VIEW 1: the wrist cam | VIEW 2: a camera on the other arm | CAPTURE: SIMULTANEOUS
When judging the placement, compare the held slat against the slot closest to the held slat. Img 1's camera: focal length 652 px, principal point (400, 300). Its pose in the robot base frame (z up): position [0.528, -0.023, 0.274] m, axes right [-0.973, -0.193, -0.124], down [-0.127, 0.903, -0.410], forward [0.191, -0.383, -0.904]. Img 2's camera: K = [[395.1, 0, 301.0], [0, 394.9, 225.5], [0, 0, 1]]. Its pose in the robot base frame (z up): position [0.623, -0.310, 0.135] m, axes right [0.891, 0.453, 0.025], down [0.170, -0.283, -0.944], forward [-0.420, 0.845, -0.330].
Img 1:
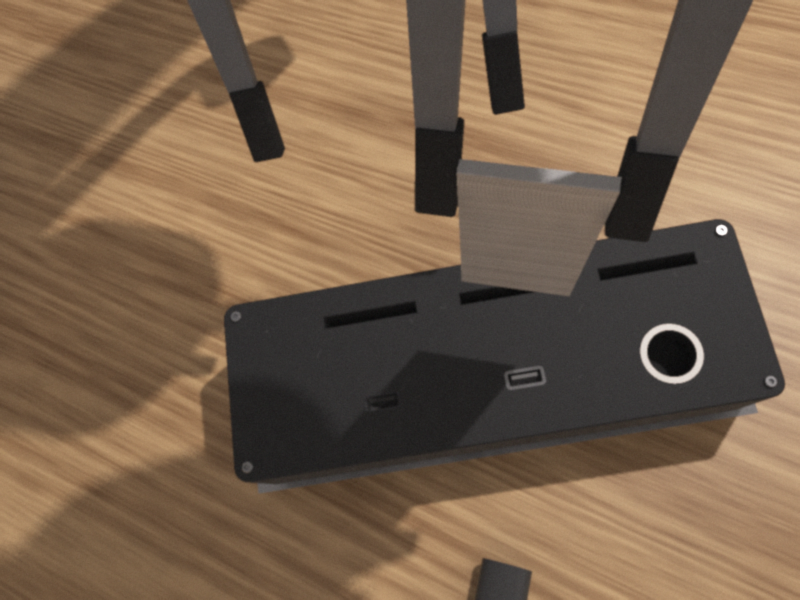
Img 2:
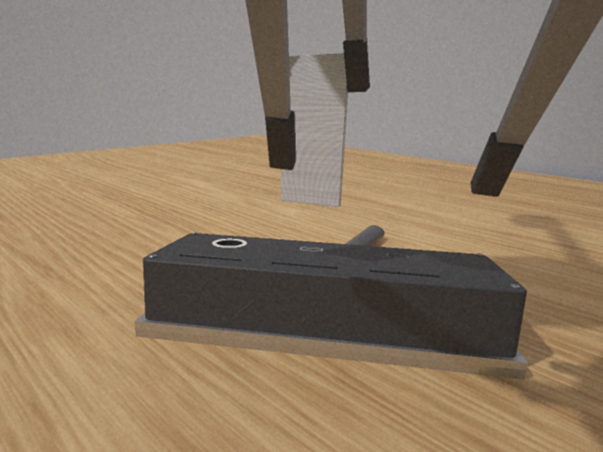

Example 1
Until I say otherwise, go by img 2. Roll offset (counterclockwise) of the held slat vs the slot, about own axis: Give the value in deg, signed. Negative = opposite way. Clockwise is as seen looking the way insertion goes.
-19
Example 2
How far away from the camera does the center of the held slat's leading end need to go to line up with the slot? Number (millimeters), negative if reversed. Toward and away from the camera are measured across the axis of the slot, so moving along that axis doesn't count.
-8.0
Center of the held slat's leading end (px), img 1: (515, 283)
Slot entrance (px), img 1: (506, 290)
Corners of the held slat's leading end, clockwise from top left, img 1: (463, 271), (570, 286), (569, 296), (461, 281)
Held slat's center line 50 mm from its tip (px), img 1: (527, 224)
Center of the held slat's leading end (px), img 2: (309, 203)
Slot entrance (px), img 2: (304, 265)
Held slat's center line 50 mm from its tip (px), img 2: (314, 110)
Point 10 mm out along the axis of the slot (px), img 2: (305, 247)
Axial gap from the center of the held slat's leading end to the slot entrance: 33.3 mm
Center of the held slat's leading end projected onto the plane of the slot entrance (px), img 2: (307, 261)
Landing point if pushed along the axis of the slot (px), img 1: (510, 311)
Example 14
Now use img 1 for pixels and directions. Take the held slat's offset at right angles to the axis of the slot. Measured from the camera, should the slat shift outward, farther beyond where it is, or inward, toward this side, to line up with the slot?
Outward
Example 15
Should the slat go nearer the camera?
No
